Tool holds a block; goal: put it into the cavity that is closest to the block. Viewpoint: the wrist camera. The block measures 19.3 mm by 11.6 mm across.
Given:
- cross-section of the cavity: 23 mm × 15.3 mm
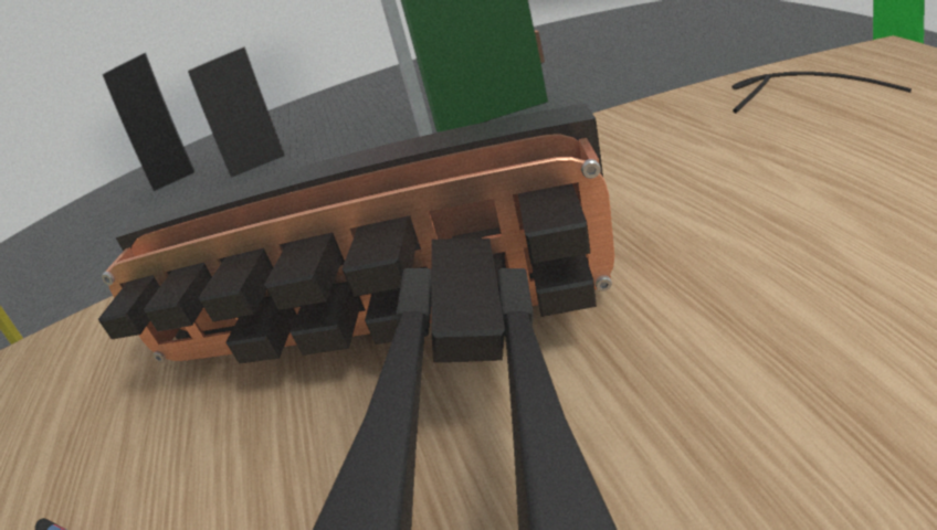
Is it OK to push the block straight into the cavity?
No. Tilt the block's back end 4 degrees left, pivoting on its tip. Twist it 13 degrees counterclockwise, as seen from its back end. Move the block 1.4 mm right and 5.4 mm closer to the camera. Then slide it straight in.
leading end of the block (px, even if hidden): [460, 251]
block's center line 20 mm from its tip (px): [463, 287]
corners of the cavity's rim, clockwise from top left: [428, 211], [493, 198], [502, 236], [439, 248]
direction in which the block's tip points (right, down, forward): [-0.05, -0.57, 0.82]
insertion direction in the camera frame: [0.01, -0.55, 0.83]
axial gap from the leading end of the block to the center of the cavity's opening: 9.5 mm
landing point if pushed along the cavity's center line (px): [461, 237]
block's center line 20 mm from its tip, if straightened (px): [459, 286]
